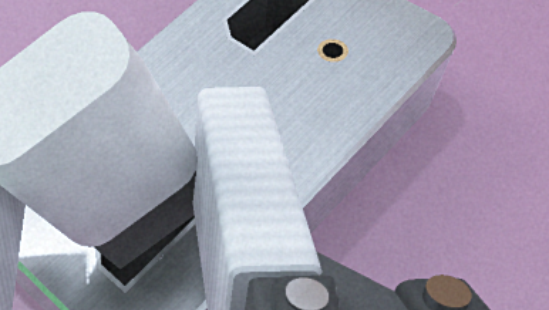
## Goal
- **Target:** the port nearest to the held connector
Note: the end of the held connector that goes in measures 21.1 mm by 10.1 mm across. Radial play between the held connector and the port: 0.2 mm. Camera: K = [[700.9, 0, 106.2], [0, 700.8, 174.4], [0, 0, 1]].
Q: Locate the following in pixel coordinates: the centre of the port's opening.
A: (145, 230)
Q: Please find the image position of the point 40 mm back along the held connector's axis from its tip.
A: (63, 113)
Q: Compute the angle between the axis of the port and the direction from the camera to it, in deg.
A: 27 degrees
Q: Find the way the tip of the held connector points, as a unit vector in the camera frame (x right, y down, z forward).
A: [0.36, 0.40, 0.84]
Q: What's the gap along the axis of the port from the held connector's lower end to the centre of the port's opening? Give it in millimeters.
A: 5.5 mm
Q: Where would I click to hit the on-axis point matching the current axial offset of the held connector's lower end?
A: (142, 216)
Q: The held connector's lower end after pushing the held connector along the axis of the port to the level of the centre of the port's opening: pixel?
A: (155, 228)
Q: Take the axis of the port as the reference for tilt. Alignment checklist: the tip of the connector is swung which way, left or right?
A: right
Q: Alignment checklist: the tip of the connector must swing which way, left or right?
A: left
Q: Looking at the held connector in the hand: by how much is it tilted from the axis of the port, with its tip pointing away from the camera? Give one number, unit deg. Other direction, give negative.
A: 4
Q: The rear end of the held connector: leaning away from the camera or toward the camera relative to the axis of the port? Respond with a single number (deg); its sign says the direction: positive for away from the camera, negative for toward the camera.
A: -4
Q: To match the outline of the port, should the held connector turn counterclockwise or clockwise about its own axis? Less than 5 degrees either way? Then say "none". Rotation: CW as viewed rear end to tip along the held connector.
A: counterclockwise
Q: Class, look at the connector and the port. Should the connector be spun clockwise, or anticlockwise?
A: anticlockwise
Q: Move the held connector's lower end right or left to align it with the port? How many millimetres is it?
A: left, 2.0 mm
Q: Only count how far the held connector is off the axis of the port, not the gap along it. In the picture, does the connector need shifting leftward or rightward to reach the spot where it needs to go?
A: It needs shifting leftward.
